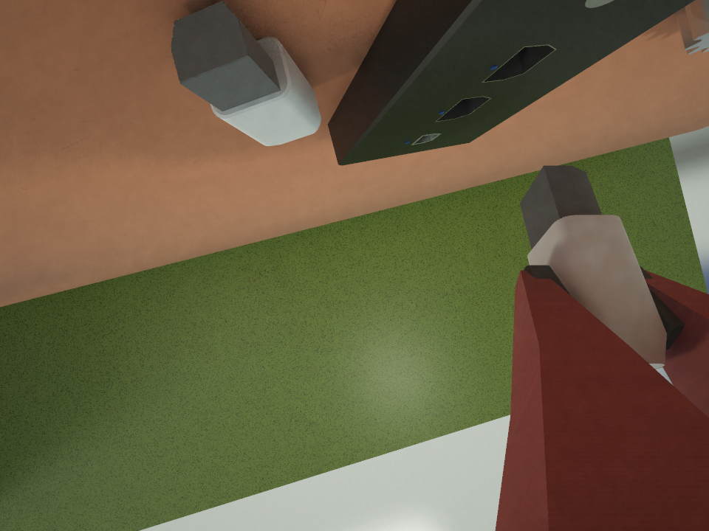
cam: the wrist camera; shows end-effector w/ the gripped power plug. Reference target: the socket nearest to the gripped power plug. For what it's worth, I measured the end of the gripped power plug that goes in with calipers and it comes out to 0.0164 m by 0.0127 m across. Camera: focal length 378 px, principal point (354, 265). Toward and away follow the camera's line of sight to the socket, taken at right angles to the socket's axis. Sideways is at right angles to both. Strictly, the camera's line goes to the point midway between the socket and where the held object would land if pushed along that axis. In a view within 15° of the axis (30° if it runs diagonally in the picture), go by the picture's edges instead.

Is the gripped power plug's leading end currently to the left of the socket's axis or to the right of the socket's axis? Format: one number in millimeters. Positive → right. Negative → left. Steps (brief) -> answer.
Tip at (552, 185), socket at (520, 63)
Gap along the axis ≈ 34.7 mm
Pushed straight in, it lands at (522, 67)
Its miss has a component of 1.2 px right
Scale that way ≈ 4.13 px/mm
Offset = 1.2 / 4.13 = 0.3 mm
So: 0.3
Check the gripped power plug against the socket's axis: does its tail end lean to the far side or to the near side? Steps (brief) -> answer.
If it were straight, the gripped power plug would be seen about 87° from end-on
It's seen about 55° from end-on
Its tail end leans 87 - 55 = 32° to the near side, so its tip points to the far side
So: Near side
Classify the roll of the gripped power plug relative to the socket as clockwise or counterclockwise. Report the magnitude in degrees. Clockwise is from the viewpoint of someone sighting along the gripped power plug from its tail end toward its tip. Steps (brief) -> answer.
Across its tip, its midline runs from (530, 185) to (575, 185)
Matched to the socket, that would run from (533, 181) to (571, 188)
So it's rolled about 14° counterclockwise
So: 14° counterclockwise
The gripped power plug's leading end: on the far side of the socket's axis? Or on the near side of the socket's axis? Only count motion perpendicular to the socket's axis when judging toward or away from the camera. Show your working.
Tip at (552, 185), socket at (520, 63)
Gap along the axis ≈ 34.7 mm
Pushed straight in, it lands at (522, 67)
Its miss has a component of 3.9 px to the far side
Scale that way ≈ 1.19 px/mm
Offset = 3.9 / 1.19 = 3.3 mm
So: Far side
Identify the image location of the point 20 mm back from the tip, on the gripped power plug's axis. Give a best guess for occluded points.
(571, 244)
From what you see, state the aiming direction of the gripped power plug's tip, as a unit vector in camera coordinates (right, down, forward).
[0.00, -0.88, 0.47]
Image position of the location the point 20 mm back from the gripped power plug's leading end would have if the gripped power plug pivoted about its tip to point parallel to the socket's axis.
(570, 252)
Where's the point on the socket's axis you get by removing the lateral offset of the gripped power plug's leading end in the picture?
(551, 184)
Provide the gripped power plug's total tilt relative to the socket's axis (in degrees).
32
